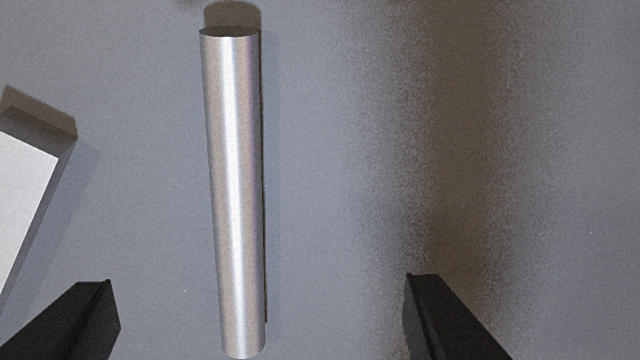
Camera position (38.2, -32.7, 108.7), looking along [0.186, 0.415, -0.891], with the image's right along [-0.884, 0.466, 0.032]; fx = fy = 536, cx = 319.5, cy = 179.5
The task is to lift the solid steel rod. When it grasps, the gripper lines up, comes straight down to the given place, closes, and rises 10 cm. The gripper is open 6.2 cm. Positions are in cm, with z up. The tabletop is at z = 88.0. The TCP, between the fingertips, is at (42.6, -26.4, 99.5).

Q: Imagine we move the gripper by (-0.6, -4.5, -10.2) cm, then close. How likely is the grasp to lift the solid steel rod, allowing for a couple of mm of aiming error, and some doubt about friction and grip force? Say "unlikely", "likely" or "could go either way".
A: unlikely

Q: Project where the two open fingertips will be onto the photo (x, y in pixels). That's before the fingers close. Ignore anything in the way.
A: (139, 14) and (317, 12)

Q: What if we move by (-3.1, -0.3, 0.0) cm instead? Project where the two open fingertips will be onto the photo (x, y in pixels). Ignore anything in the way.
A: (229, 235) and (533, 229)
